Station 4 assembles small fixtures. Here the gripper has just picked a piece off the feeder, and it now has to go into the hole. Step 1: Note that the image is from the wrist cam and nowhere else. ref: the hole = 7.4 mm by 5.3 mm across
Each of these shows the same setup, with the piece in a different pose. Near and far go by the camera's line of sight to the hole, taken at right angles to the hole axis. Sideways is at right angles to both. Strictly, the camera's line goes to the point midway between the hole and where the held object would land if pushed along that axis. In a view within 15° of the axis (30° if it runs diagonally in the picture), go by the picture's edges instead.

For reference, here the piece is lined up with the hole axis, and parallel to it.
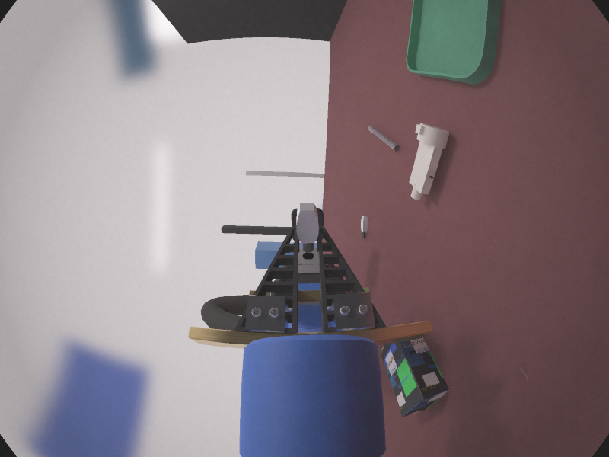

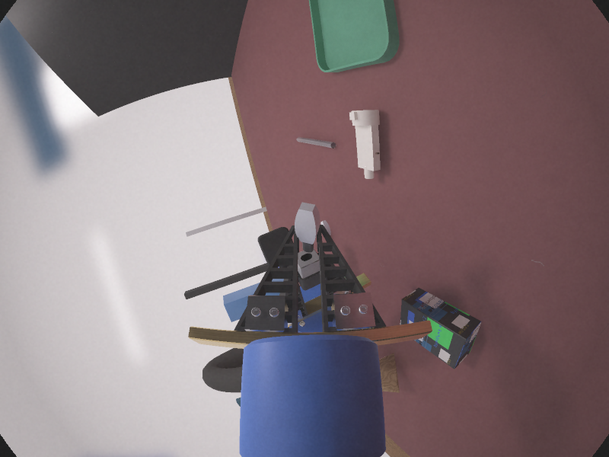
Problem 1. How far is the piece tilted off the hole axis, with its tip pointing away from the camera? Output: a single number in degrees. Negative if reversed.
7

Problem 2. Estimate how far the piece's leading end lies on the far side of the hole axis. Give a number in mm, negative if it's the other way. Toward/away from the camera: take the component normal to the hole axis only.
0.6
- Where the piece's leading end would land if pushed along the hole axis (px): (309, 255)
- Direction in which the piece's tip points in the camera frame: [0.03, 0.64, 0.77]

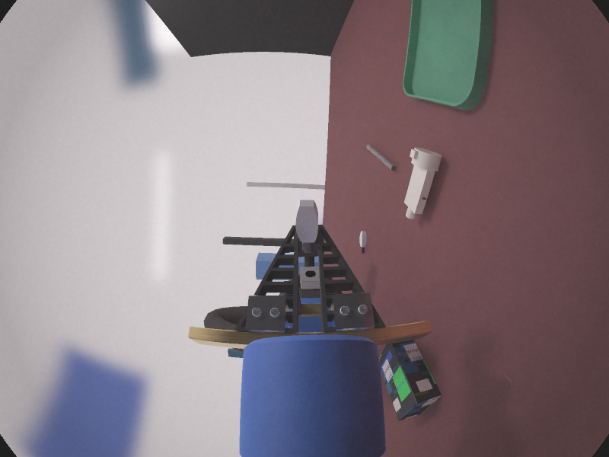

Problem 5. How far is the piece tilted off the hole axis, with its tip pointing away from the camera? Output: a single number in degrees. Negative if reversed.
-2

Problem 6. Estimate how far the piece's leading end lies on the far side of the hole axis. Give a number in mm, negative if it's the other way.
-0.9
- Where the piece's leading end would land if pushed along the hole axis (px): (308, 274)
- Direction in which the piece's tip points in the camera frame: [0.03, 0.71, 0.71]

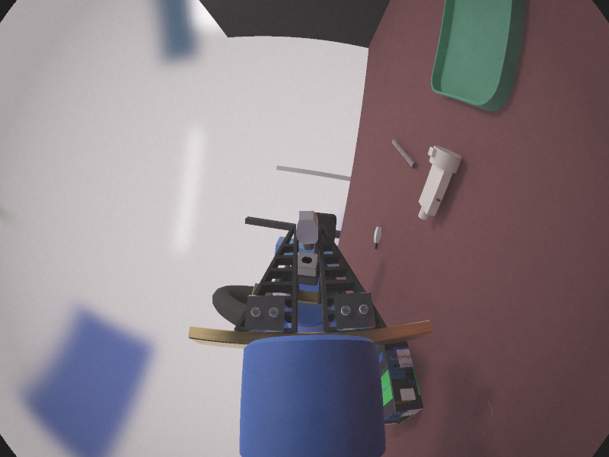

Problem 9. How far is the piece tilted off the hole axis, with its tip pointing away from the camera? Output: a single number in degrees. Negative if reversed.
10

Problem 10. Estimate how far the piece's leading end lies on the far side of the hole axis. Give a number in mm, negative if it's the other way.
-3.5
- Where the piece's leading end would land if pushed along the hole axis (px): (309, 264)
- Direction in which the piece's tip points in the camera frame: [0.05, 0.50, 0.87]

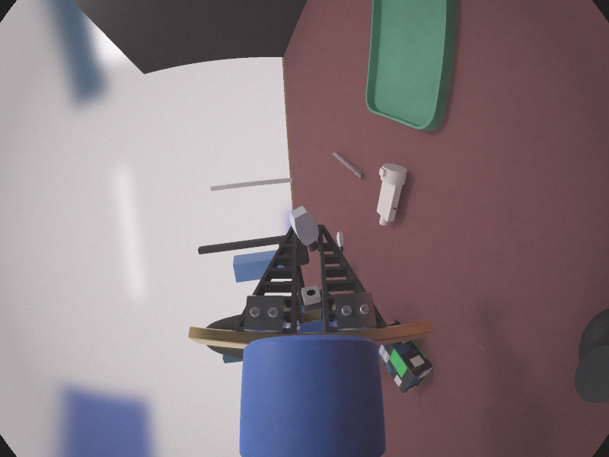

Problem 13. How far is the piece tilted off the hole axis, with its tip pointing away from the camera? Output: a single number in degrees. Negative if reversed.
6

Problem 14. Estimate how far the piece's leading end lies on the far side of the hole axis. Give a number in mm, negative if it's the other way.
0.6
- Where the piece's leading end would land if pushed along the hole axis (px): (313, 291)
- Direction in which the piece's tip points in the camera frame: [0.24, 0.55, 0.80]

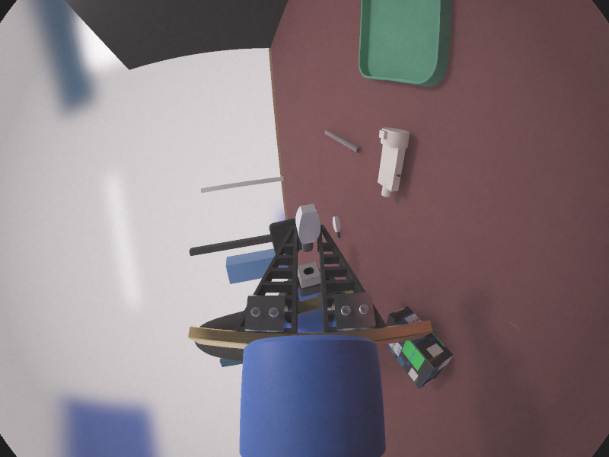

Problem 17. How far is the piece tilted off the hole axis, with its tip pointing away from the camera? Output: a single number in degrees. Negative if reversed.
2

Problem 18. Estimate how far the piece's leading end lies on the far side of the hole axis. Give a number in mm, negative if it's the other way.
1.8
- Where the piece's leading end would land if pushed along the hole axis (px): (308, 268)
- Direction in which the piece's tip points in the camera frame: [0.00, 0.62, 0.79]

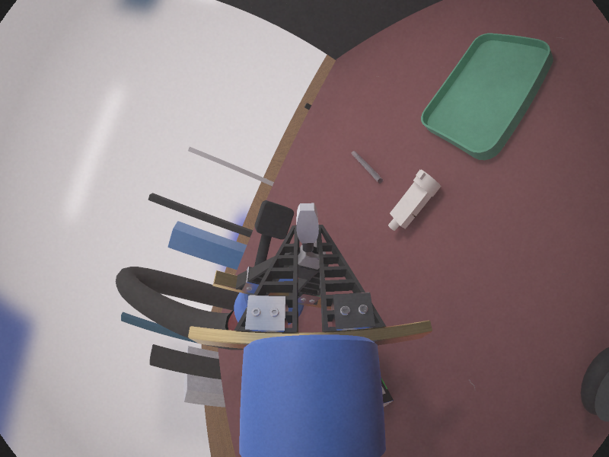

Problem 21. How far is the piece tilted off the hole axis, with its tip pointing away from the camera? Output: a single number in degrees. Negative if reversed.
18

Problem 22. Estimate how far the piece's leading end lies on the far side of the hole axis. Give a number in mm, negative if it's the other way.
-5.4
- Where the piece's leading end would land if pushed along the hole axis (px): (307, 250)
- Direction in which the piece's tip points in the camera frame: [0.03, 0.64, 0.77]

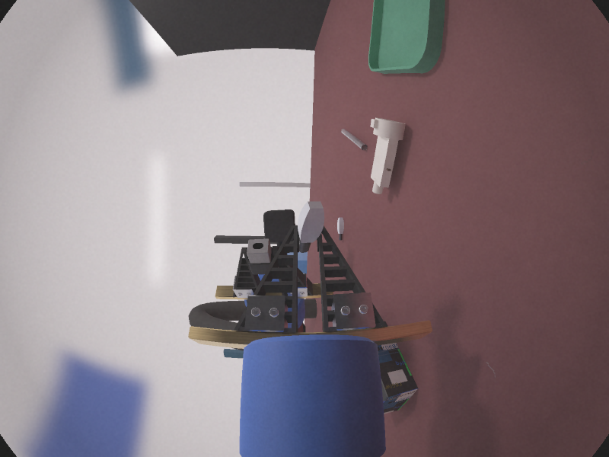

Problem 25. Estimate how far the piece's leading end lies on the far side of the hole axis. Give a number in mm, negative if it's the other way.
-16.0
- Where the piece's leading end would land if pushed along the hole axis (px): (303, 257)
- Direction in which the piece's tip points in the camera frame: [-0.17, 0.68, 0.72]
